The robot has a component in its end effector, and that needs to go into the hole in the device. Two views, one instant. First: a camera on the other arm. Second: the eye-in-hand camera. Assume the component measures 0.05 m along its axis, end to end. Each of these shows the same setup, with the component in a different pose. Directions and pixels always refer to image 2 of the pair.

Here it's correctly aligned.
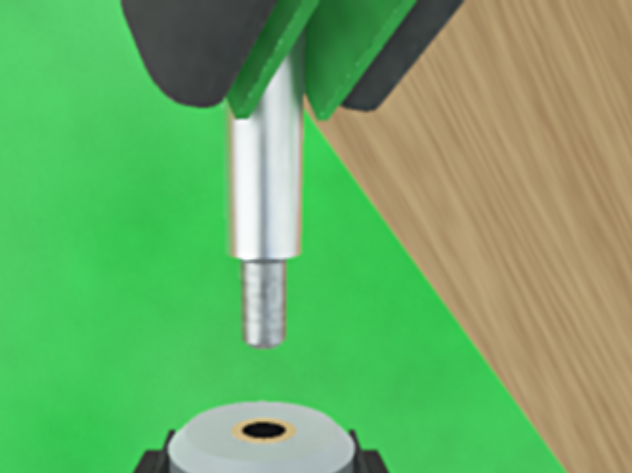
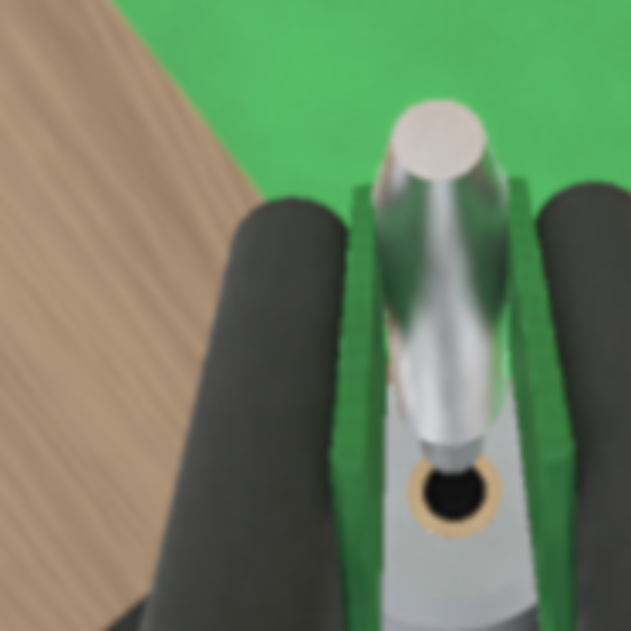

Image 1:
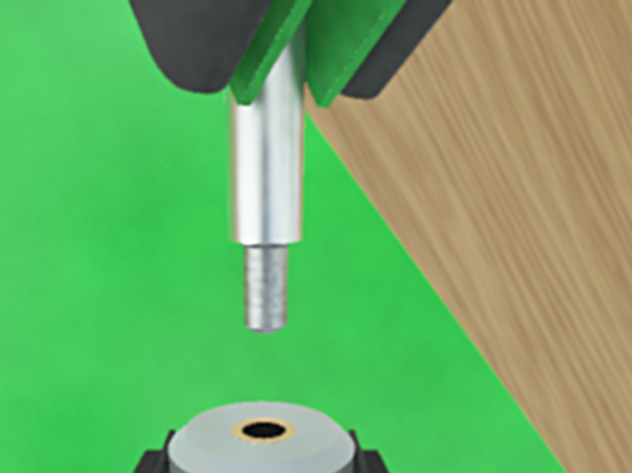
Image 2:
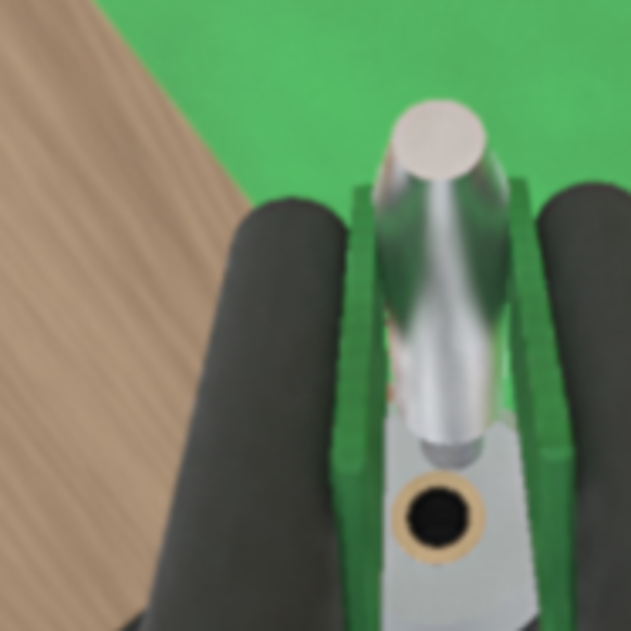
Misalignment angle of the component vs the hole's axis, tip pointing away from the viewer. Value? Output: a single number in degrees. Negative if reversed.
0
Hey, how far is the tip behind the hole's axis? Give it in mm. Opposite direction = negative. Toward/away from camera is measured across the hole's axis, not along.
1.8
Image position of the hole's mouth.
(438,517)
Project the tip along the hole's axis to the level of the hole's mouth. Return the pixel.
(454,496)

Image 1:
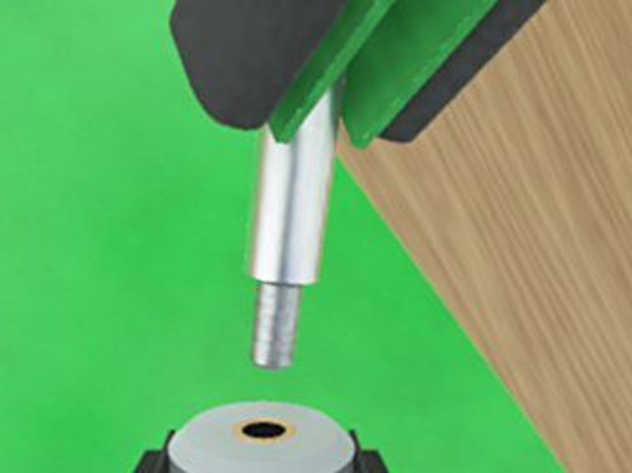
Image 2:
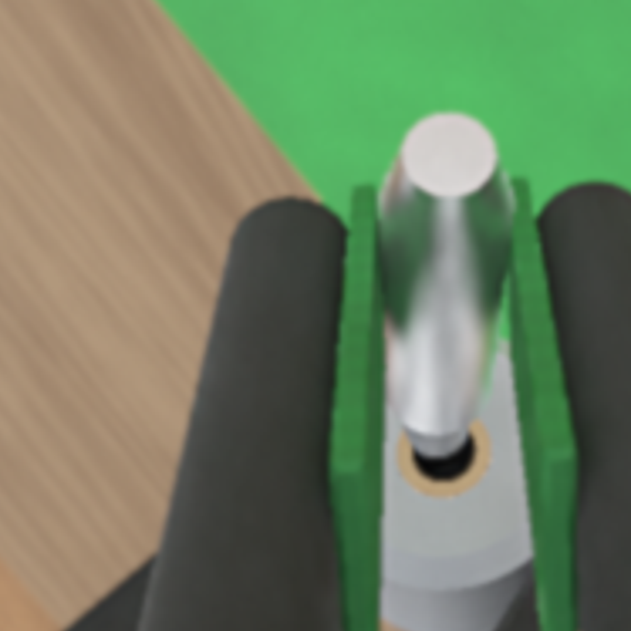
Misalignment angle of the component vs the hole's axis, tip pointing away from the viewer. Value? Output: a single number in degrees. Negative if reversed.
4
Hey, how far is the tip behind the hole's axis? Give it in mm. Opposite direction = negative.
-1.3
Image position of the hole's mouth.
(443,451)
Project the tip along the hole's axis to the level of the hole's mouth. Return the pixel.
(444,465)

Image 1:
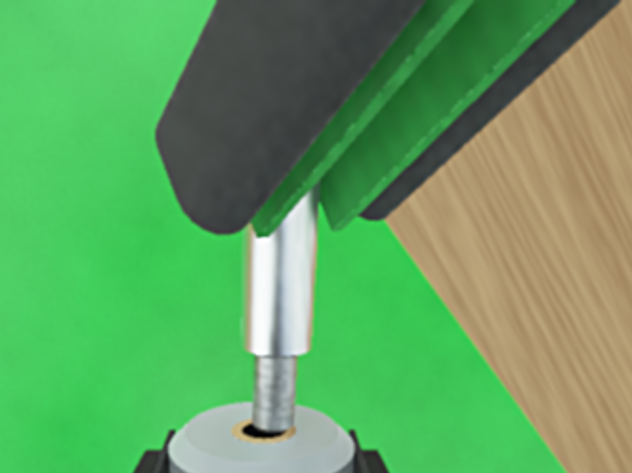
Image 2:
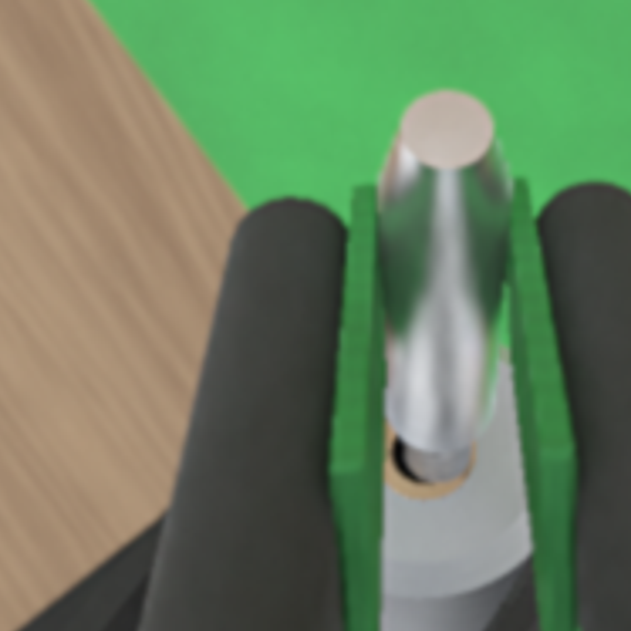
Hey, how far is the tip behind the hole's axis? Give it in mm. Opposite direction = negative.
-0.6
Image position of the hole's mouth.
(425,451)
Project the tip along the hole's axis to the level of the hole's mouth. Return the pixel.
(438,457)
